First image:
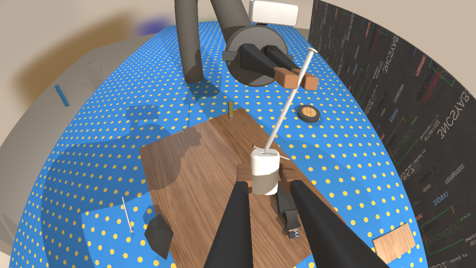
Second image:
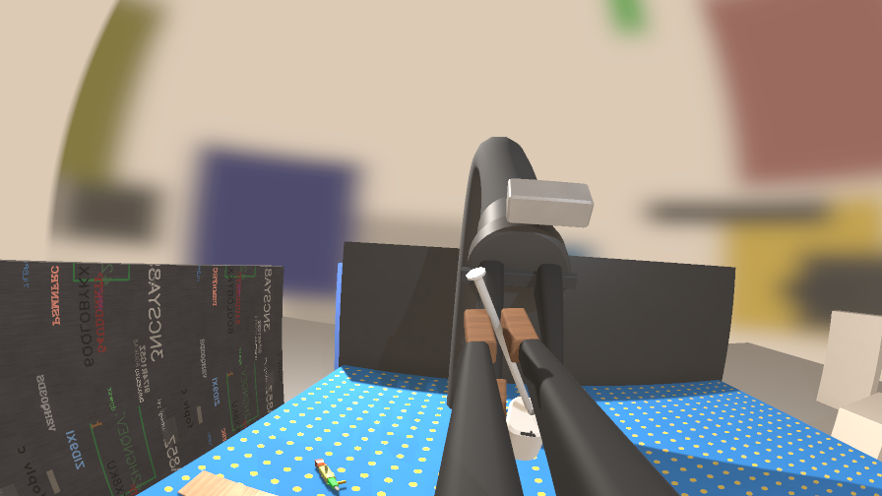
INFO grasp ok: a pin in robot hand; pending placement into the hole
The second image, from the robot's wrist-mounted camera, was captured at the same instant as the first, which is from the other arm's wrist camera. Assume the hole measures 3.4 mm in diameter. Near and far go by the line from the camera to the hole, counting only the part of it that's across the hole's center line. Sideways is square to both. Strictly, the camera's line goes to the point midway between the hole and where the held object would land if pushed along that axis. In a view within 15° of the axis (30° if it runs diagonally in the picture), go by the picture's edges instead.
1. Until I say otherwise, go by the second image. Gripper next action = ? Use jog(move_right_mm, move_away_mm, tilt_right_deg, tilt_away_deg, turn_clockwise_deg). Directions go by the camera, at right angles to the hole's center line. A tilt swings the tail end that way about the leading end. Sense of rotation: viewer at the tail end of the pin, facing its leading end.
jog(0.4, 0.9, 23, -2, 0)
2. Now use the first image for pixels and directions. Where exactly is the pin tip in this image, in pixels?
[264, 152]
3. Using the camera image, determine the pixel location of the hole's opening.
[263, 152]
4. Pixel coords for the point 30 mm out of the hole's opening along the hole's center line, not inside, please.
[265, 107]
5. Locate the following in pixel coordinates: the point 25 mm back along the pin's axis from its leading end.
[280, 119]
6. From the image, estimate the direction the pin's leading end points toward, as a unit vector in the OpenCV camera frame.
[-0.38, 0.86, 0.34]
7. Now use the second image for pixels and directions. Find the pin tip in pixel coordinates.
[530, 412]
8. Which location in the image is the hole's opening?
[532, 411]
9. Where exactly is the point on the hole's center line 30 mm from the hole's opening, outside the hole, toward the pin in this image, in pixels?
[544, 370]
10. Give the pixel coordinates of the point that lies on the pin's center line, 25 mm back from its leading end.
[516, 375]
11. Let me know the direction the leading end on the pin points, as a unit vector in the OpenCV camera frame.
[0.37, 0.87, 0.33]
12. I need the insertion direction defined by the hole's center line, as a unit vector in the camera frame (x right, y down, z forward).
[0.02, 0.85, 0.53]
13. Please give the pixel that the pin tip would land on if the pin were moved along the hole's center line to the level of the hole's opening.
[530, 413]
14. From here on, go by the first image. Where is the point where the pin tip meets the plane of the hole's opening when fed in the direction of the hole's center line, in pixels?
[264, 152]
